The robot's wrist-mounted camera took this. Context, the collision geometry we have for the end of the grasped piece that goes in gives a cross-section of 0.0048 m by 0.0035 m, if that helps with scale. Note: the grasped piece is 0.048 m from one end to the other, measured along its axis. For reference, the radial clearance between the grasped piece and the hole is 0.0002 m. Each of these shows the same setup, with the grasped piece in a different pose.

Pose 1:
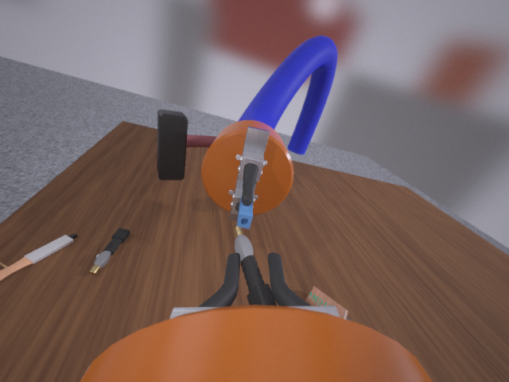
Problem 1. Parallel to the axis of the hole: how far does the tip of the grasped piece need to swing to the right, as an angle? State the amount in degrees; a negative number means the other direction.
19
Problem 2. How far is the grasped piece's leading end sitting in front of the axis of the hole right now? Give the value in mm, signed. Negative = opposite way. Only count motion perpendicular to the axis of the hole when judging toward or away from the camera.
1.0
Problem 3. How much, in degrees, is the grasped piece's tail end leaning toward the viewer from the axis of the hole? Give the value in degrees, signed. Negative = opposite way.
-9
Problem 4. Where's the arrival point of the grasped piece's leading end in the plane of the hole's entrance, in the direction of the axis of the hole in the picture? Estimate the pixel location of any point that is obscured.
(238, 219)

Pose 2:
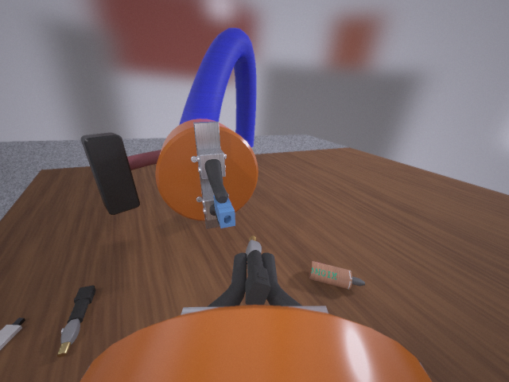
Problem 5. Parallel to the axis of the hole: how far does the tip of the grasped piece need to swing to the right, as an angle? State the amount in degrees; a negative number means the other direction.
-10
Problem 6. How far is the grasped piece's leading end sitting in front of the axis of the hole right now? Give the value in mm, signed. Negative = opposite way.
-19.0
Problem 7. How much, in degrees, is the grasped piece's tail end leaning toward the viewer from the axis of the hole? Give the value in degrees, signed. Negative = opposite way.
17
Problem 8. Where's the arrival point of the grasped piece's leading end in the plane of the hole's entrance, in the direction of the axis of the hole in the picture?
(252, 238)
